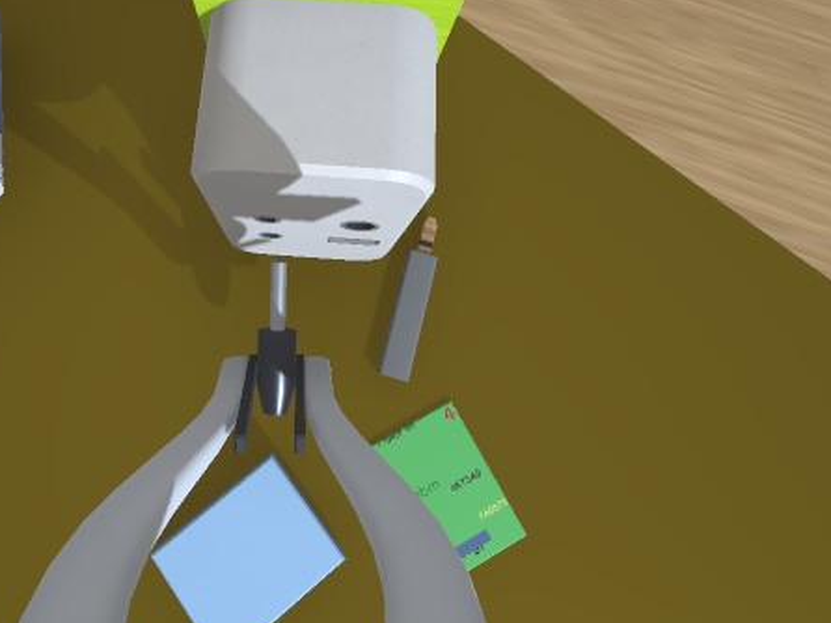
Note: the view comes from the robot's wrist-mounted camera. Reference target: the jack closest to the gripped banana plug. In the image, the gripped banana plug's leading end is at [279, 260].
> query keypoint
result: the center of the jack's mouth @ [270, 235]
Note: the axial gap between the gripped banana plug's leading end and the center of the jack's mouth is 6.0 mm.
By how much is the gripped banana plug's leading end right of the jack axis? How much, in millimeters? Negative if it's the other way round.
2.7
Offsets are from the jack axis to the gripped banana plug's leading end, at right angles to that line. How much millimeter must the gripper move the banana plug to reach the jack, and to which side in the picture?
2.7 mm to the left
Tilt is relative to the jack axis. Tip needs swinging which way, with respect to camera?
Away from the camera.
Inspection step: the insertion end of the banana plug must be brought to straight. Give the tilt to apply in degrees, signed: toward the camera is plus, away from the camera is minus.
-15.1°
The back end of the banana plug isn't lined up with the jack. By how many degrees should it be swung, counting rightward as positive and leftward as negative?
-3.3°
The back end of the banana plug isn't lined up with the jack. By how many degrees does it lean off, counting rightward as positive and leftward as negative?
+3.3°
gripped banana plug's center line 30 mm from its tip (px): [276, 377]
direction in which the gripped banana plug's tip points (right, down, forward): [0.03, -1.00, -0.02]
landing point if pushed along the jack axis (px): [281, 237]
